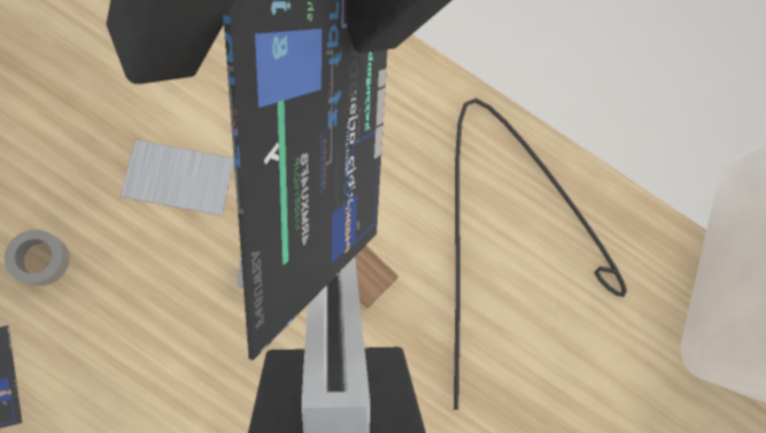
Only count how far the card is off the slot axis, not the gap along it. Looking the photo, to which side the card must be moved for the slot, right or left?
Right

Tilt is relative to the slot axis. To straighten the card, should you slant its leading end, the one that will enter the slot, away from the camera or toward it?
away

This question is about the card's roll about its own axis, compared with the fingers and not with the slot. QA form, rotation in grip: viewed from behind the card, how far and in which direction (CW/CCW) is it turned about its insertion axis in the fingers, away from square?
29° CCW

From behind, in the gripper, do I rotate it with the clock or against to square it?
with

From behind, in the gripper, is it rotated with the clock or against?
against

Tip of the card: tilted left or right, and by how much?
Left by 2°

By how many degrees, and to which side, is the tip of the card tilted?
2° to the left

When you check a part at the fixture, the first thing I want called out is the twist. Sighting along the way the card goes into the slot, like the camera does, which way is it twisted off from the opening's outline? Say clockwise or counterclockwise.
clockwise

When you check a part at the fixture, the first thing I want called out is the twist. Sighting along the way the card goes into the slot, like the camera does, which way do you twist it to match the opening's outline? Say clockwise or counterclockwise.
counterclockwise

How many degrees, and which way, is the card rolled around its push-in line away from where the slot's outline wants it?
25° clockwise.
